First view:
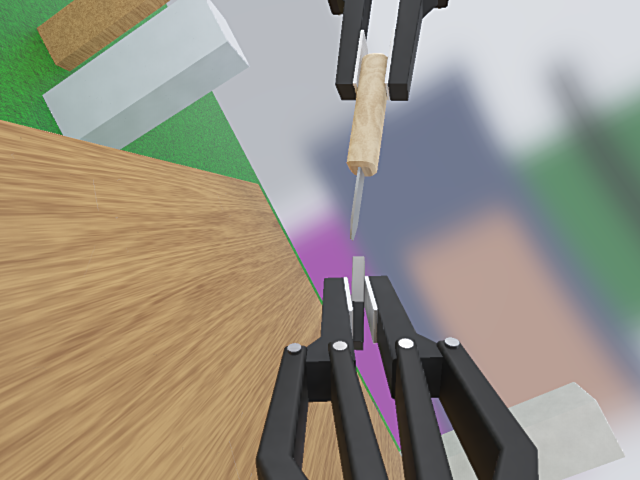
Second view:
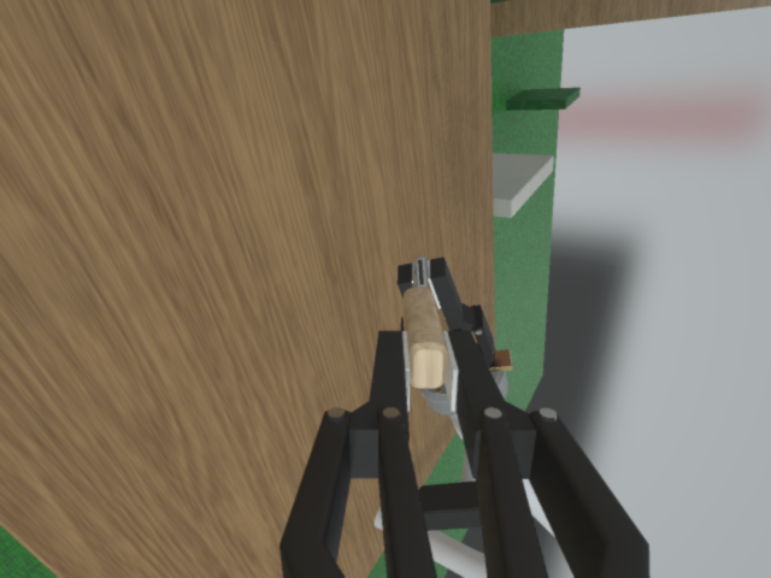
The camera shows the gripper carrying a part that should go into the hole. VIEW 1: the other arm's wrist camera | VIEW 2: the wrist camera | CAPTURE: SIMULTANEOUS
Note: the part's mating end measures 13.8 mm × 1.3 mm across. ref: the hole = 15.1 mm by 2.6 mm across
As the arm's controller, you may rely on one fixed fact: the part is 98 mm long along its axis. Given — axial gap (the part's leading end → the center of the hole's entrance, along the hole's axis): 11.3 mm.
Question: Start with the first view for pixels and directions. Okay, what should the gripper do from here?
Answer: Tilt the part's rear end 6° to the left and 21° further from the camera, pivoting on its tip. Twist it 6° anticlockwise, as seen from its rear end. Shift the part 4 mm to the right and 5 mm further from the camera. Then push it straight in.
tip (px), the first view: (351, 239)
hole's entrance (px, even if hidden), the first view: (359, 264)
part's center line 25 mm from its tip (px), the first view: (358, 192)
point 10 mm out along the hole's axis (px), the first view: (359, 246)
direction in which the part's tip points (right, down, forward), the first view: [-0.15, 0.98, -0.12]
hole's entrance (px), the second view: (421, 272)
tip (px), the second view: (413, 280)
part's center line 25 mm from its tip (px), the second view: (416, 296)
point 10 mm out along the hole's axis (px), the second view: (419, 271)
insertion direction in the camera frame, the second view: [0.16, -0.01, 0.99]
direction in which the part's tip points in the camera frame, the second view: [0.00, -0.35, 0.94]
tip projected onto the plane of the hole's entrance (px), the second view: (415, 280)
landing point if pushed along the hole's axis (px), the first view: (351, 259)
